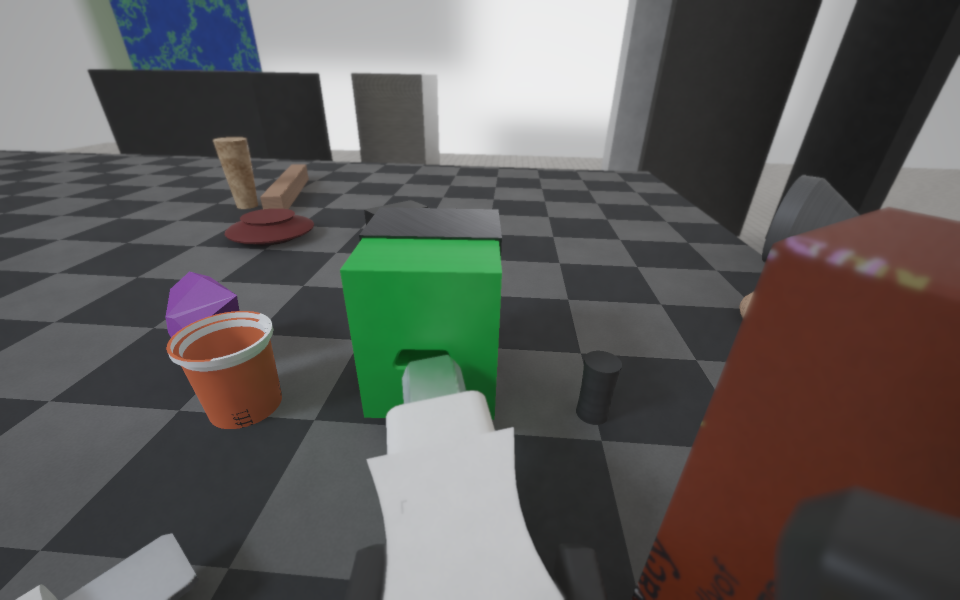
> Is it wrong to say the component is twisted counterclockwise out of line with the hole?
No

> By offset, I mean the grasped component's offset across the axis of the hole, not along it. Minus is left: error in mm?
1.7 mm

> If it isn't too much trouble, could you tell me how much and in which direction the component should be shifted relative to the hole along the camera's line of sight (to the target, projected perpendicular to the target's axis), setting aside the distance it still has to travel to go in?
1.6 mm away from the camera

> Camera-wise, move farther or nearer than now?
Farther

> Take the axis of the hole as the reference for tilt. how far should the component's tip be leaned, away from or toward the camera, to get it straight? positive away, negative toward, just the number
+2°

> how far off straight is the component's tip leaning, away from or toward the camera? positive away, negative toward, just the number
-2°

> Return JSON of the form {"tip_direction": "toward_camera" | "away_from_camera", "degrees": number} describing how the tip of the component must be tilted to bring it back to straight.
{"tip_direction": "away_from_camera", "degrees": 2}

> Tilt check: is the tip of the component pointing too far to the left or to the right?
left

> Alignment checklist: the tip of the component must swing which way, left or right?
right

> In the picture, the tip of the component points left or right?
left
